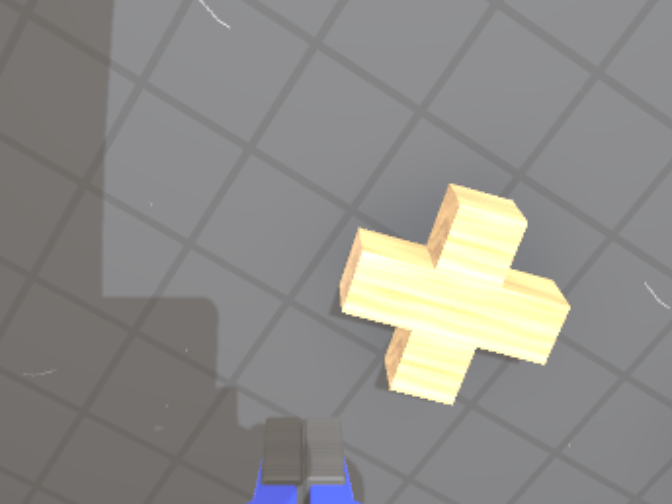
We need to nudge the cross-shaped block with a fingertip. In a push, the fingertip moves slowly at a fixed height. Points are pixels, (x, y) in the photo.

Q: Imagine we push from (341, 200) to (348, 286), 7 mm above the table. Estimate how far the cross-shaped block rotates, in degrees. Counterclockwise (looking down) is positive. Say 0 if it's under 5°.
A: 29
